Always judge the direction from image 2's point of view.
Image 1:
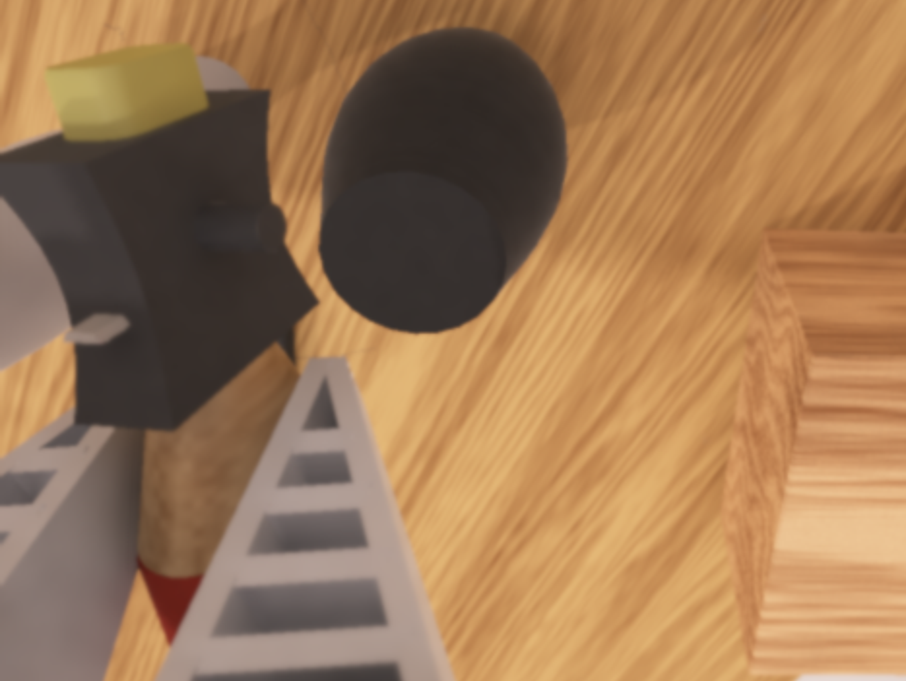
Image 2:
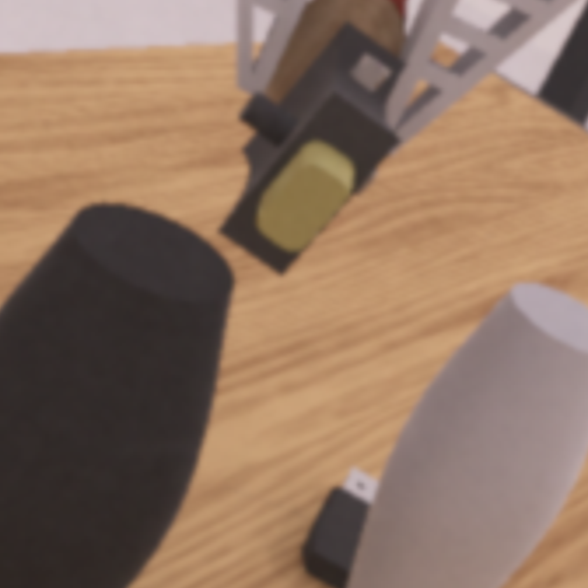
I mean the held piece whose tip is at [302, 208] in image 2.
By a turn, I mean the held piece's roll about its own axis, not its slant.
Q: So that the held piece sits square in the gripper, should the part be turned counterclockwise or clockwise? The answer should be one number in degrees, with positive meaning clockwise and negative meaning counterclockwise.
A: -13

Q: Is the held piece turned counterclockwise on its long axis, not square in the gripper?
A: no

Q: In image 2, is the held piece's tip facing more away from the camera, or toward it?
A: toward
